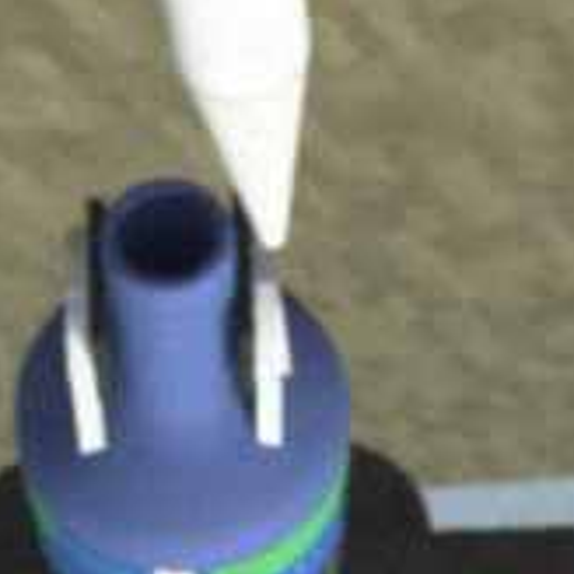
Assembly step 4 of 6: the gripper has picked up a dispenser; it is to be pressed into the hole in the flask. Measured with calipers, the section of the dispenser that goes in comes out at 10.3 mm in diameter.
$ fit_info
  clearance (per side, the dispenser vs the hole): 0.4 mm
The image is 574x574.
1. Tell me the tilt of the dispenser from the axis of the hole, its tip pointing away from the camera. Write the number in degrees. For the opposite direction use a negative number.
-3
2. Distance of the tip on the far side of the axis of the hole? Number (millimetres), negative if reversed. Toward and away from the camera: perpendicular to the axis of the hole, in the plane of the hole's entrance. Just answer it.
-13.5
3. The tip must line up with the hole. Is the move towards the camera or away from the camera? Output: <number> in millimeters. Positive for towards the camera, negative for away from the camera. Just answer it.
-13.5
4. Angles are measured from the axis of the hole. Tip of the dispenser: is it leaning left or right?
Right.
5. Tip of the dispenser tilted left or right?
Right
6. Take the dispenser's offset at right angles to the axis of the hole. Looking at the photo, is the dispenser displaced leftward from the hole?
No
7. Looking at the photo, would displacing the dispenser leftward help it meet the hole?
Yes
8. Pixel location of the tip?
(271, 237)
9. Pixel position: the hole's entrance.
(166, 232)
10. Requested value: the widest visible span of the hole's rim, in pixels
105 px
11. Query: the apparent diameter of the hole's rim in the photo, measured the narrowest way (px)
91 px
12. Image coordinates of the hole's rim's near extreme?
(167, 279)
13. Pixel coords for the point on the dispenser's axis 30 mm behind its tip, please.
(239, 35)
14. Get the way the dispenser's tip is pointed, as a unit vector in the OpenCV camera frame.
[0.16, 0.58, 0.80]
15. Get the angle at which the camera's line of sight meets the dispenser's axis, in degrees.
33°
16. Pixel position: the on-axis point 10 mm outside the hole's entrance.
(162, 183)
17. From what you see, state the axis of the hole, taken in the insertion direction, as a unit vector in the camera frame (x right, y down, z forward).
[0.08, 0.54, 0.84]
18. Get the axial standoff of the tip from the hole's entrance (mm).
21.9 mm
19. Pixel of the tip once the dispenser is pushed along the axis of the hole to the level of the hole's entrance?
(271, 345)
